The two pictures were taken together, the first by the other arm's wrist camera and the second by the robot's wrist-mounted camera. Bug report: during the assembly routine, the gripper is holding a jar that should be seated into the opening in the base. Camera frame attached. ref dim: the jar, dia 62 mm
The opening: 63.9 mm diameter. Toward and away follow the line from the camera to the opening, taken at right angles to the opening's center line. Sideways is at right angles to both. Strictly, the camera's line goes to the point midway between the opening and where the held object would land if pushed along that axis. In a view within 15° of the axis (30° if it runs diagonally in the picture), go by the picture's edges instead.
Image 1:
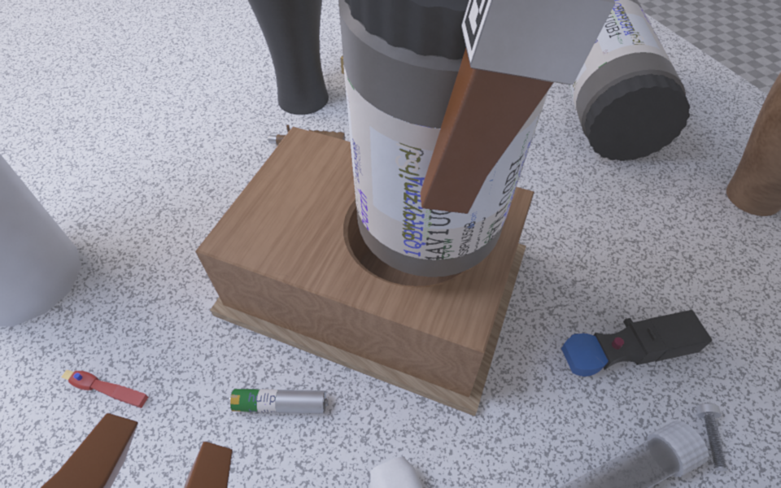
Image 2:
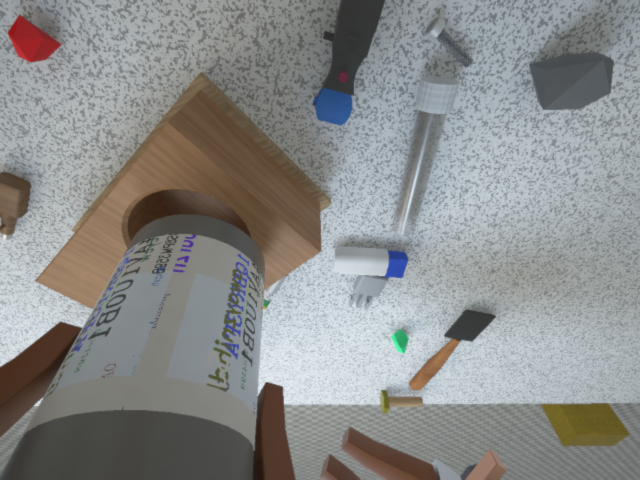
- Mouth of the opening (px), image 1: [415, 226]
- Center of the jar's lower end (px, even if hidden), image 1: [429, 217]
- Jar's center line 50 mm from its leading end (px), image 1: [439, 132]
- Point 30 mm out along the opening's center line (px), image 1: [417, 181]
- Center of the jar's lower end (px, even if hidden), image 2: [200, 264]
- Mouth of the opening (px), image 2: [190, 244]
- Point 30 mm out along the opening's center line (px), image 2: [171, 286]
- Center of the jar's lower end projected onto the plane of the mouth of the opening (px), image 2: [209, 242]
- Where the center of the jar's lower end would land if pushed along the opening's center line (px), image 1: [427, 240]
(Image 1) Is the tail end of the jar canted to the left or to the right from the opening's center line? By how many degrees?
Right, 1°
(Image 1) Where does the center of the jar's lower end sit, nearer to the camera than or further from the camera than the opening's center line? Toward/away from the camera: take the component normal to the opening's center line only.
Nearer
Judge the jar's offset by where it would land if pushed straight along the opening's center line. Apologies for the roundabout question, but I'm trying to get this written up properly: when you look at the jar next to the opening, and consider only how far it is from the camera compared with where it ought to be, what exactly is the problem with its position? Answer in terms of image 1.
It's too close to the camera
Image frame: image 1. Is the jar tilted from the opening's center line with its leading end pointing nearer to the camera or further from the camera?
Further
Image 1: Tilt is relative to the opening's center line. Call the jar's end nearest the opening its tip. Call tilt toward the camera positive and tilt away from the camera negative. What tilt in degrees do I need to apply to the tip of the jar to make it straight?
+4°
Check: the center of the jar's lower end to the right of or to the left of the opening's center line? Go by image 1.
Right
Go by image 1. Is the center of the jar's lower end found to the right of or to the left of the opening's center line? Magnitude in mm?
Right, 6 mm
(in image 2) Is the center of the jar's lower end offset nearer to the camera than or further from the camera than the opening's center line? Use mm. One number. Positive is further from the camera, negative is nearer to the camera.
-6
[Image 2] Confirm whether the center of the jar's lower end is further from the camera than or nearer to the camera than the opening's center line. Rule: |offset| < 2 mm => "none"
Nearer
